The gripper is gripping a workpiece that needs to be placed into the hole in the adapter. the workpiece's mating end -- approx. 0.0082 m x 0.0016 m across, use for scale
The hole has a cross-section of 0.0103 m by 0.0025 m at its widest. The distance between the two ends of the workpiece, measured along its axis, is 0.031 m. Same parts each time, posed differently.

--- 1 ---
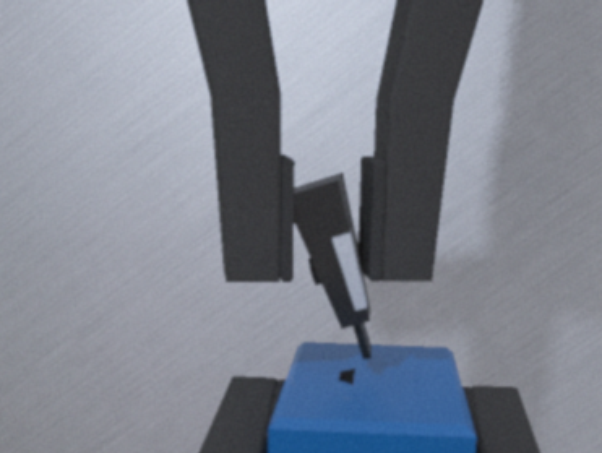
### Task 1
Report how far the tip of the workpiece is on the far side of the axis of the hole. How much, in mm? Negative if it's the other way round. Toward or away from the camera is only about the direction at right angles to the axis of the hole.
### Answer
1
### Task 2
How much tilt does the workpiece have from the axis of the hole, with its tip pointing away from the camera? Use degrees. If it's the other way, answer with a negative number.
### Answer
-0.7
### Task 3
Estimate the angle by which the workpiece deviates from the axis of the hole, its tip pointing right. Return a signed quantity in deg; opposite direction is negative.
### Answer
18.7
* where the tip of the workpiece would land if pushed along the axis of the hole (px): (366, 374)
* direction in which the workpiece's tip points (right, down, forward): [0.30, 0.92, 0.25]

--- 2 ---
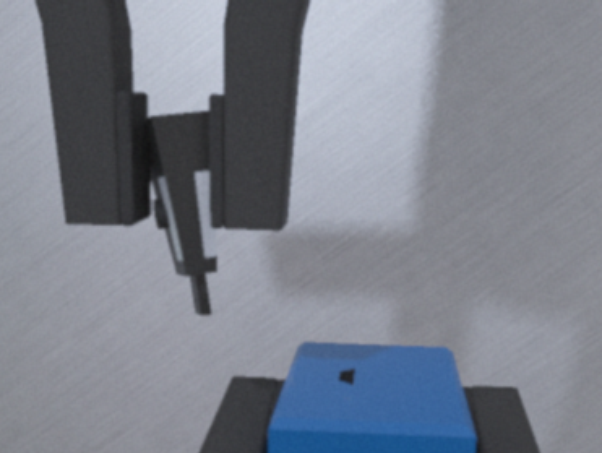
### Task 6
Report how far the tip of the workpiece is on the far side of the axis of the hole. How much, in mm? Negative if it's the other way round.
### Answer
-7
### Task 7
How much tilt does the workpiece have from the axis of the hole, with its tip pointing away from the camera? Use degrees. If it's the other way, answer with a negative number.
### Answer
-6.1
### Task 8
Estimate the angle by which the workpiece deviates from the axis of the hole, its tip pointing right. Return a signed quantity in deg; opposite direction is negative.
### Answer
8.3
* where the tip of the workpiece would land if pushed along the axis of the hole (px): (203, 387)
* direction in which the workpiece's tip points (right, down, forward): [0.13, 0.97, 0.19]
